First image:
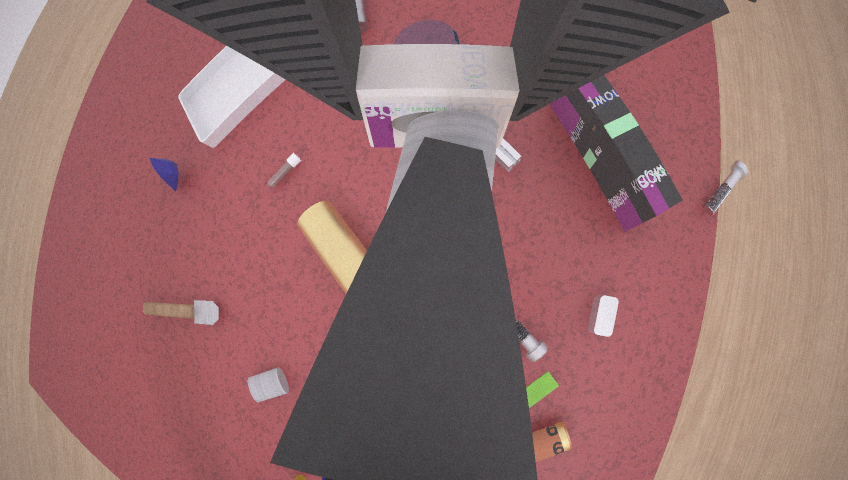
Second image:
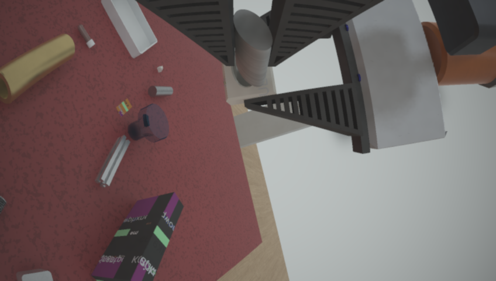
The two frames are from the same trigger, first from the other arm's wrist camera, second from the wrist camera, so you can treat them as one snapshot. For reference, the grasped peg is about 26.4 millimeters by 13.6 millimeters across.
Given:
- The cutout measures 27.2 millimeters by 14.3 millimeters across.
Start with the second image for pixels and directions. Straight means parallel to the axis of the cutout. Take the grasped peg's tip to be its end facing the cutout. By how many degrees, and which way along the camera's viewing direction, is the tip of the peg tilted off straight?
9° toward the camera
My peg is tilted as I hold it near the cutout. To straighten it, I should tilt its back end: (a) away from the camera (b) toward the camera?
b
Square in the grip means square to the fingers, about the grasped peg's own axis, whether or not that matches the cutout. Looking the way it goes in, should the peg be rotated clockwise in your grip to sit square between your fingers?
Yes
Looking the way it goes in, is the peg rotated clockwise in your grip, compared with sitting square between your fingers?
No
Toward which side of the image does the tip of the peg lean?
Left
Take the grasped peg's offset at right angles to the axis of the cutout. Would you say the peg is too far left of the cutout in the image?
No
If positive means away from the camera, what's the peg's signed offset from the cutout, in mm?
-4 mm
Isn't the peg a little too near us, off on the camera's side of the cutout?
Yes
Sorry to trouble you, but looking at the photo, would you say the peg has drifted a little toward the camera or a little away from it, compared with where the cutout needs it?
toward
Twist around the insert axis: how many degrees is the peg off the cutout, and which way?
21°, counterclockwise
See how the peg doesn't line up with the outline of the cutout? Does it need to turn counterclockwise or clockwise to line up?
clockwise
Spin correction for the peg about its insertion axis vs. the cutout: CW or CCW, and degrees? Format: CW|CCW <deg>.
CW 21
